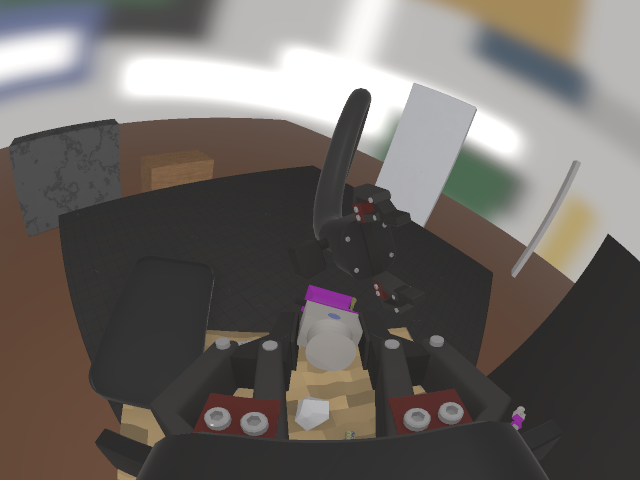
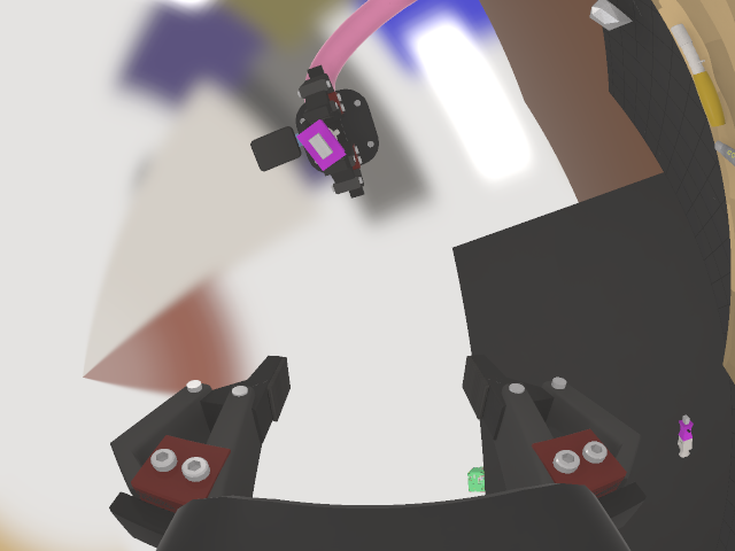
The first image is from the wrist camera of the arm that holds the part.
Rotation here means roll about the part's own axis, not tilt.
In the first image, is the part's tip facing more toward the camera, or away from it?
Away
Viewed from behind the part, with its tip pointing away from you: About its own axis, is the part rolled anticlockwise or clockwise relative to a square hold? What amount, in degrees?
17.3° clockwise
